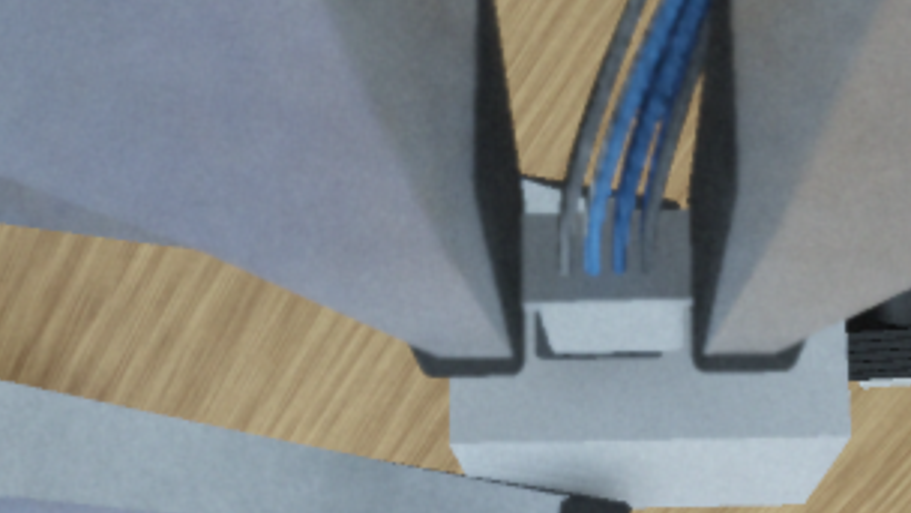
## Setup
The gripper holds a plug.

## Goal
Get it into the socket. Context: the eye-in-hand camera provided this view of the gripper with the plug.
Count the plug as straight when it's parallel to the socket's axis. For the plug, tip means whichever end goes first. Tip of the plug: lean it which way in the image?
Left
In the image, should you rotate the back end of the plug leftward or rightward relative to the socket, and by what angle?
Rightward, 3°
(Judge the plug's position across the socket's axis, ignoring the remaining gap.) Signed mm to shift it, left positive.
1.5 mm
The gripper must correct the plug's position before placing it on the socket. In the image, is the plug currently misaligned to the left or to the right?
To the right
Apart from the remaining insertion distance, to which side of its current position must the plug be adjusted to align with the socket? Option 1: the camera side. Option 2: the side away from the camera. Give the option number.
2
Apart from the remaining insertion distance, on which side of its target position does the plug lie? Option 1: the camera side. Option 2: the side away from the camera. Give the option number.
1
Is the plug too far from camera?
No
